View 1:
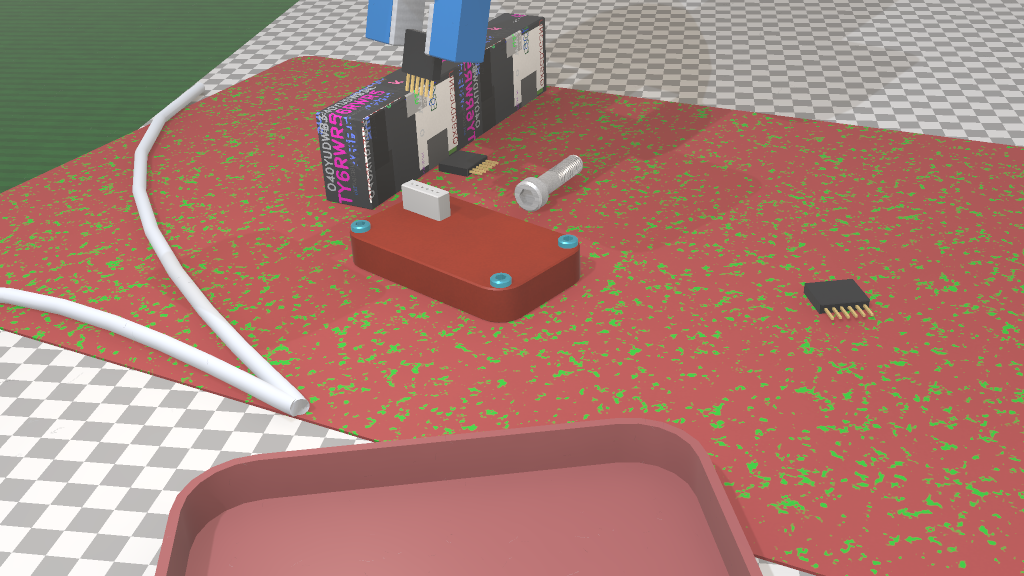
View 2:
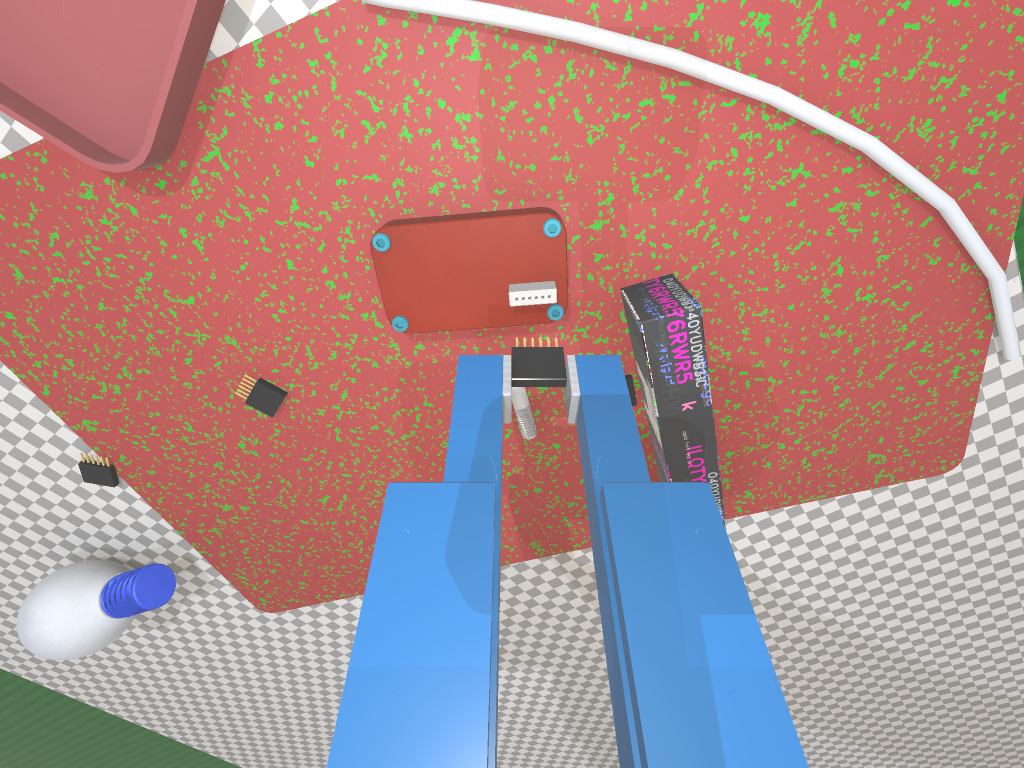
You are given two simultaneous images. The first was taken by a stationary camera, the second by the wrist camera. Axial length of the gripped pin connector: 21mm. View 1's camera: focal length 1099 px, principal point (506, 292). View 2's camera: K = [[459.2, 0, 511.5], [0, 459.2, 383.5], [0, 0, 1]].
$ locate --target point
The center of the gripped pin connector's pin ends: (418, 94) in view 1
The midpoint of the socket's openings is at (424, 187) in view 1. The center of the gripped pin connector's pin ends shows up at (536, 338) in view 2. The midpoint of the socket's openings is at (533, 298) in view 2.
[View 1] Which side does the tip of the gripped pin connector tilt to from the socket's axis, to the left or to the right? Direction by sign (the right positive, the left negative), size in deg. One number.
-11
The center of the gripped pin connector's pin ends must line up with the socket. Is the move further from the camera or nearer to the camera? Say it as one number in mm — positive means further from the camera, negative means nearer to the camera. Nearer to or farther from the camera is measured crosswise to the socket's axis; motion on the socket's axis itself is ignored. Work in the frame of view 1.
-0.6
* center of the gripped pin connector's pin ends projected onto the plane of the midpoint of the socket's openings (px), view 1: (426, 187)
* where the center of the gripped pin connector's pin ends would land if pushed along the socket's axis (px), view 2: (533, 299)
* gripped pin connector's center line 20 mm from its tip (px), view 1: (424, 35)
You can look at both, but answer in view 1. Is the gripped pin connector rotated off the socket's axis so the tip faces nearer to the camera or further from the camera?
nearer
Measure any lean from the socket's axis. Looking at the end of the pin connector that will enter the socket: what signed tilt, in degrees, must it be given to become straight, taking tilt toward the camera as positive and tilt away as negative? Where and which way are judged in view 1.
-9°
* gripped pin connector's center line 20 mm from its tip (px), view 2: (538, 381)
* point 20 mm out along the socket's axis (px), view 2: (534, 318)
